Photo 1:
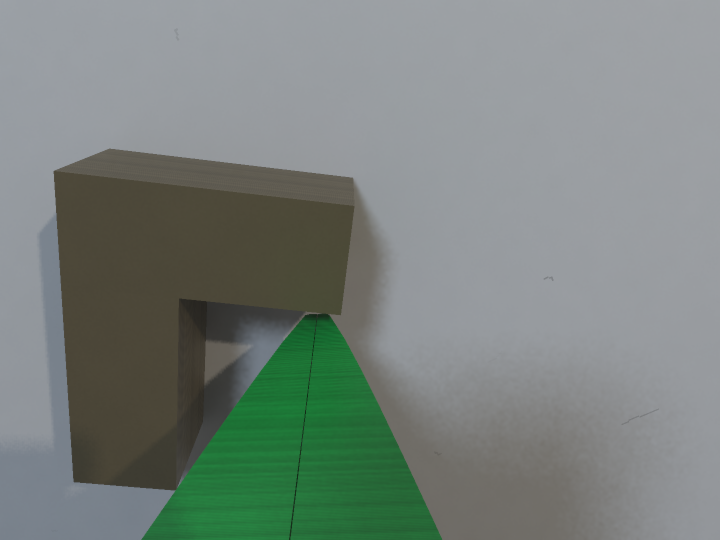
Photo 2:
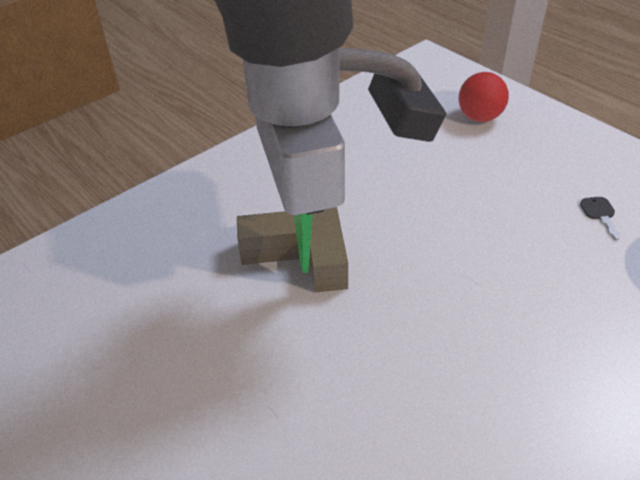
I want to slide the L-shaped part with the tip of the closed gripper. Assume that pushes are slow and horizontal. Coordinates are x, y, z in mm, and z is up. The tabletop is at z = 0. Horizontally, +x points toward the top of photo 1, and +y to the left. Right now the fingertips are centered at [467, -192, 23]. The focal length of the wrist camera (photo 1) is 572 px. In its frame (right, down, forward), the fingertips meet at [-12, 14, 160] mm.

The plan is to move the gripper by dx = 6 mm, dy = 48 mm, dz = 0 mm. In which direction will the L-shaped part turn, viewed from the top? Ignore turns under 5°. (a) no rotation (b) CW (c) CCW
a

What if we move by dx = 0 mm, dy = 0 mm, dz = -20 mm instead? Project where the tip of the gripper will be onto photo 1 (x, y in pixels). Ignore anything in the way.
[320, 292]

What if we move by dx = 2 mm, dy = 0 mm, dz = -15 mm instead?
[320, 292]
